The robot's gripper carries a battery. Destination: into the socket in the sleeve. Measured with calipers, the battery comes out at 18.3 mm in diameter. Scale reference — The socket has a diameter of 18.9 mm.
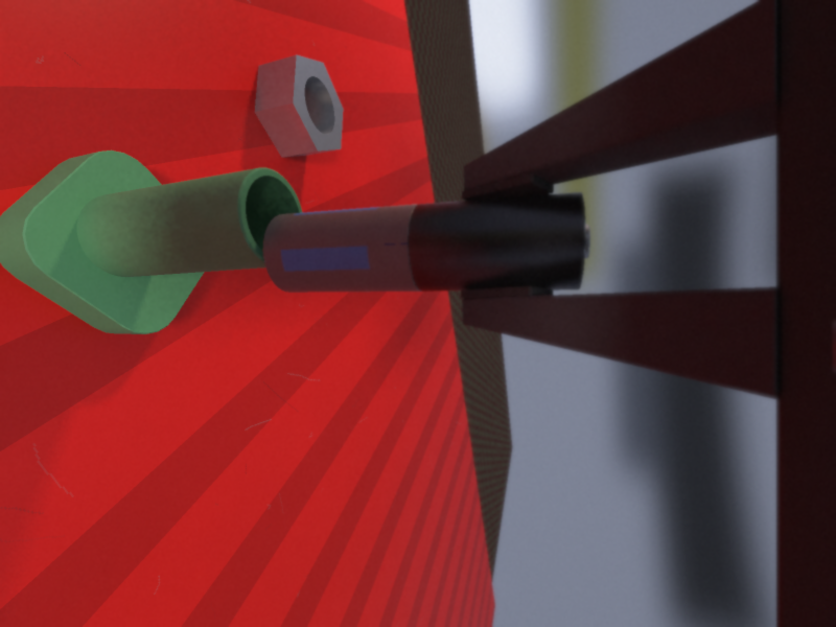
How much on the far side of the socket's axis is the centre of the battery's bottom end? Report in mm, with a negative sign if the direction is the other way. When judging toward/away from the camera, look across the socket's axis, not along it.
1.1
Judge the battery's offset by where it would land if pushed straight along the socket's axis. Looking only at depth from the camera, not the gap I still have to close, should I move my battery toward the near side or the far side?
Toward the near side.
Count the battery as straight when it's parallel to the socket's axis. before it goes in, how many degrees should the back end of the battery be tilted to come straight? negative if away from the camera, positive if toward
+2.8°
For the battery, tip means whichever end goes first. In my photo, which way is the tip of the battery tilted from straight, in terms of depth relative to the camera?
Toward the camera
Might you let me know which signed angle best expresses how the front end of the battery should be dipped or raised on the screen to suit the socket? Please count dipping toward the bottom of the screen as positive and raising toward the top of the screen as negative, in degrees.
+2.1°
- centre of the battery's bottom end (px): (287, 253)
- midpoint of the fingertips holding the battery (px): (473, 247)
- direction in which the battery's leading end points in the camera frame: [-0.96, -0.01, 0.30]
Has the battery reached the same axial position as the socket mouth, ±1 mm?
yes
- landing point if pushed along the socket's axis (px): (284, 254)
